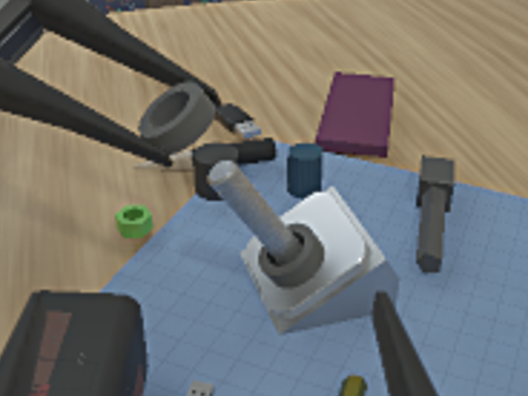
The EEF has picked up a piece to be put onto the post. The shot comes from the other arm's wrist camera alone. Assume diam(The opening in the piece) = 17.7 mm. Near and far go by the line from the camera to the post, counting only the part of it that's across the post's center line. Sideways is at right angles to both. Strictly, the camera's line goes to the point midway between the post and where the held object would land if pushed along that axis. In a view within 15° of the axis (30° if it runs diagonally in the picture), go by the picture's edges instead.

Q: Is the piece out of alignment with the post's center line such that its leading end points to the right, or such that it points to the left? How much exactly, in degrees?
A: 0°

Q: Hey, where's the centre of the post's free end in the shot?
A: [219, 170]

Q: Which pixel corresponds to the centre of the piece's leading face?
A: [184, 127]

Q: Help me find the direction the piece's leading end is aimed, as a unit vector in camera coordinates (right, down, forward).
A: [0.56, 0.62, 0.56]

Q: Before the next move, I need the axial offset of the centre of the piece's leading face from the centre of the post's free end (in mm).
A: 23.1

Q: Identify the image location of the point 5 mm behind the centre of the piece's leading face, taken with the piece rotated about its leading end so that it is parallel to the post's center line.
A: [176, 118]

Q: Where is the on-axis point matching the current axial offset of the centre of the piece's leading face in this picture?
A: [184, 129]

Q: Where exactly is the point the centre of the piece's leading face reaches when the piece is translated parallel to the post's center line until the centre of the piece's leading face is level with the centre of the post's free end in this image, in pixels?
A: [220, 169]
